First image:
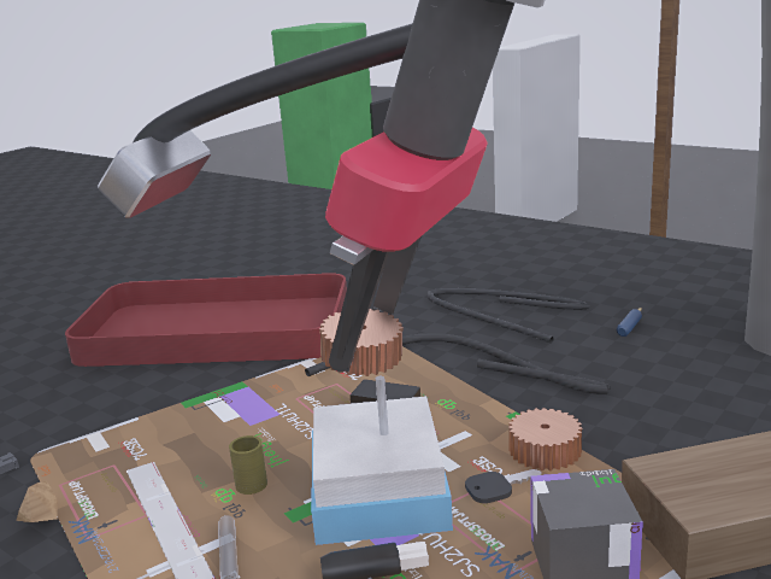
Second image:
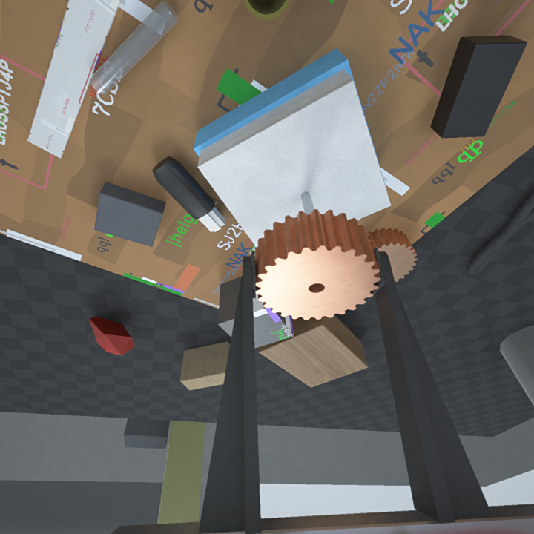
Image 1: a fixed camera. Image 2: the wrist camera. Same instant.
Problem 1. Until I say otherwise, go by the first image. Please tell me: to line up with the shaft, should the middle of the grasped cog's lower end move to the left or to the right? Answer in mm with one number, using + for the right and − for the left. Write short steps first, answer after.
Leading end at (361, 354), shaft at (379, 378)
Gap along the axis ≈ 16.6 mm
Pushed straight on, it lands at (363, 381)
Its miss has a component of 16.4 px to the left
Scale that way ≈ 1.76 px/mm
Offset = 16.4 / 1.76 = 9.3 mm
Final answer: 9.3
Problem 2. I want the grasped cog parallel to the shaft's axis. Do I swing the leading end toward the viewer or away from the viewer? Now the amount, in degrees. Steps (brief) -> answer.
If it were straight, the grasped cog would be seen about 64° from end-on
It's seen about 60° from end-on
Its rear end leans 64 - 60 = 4° toward the viewer, so its leading end points away from the viewer
Final answer: 4 degrees toward
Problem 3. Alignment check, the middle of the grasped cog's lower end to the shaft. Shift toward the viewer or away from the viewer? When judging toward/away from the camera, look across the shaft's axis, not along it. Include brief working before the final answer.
The first image: leading end at (361, 354), shaft at (379, 378)
The second image: leading end at (311, 252), shaft at (317, 239)
Let g be the gap along the axis, d the offset away from the first image's camera, and s the offset to the right in the first image
s ≈ -9.3 mm
In the first image it looks 13.7 mm out along the axis: 0.89 g + 0.46 d + 0.01 s = 13.7
In the second image it looks -3.5 mm across the axis (right is positive): 0.99 d + 0.16 s = -3.5
Solving: g = 16.5 mm, d = -2.0 mm
Final answer: away
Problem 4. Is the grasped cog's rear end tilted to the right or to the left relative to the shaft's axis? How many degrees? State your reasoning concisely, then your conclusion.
Leading end at (361, 354)
10 mm back along its center line: (361, 339)
If it were straight, that would be at (360, 338)
The difference has a component of 1.3 px to the right
At about 1.8 px/mm, that's 1.3 / 1.8 = 0.7 mm
Its rear end leans asin(0.7 / 10) = 4° that way, so its leading end points to the left
Final answer: 4 degrees right
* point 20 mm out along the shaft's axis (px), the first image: (377, 346)
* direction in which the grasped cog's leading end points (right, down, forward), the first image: [-0.01, 0.90, 0.44]
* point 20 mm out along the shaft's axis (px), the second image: (325, 271)
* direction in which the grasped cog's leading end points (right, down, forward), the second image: [-0.01, -0.77, 0.63]
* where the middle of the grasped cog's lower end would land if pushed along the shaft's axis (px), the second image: (305, 227)
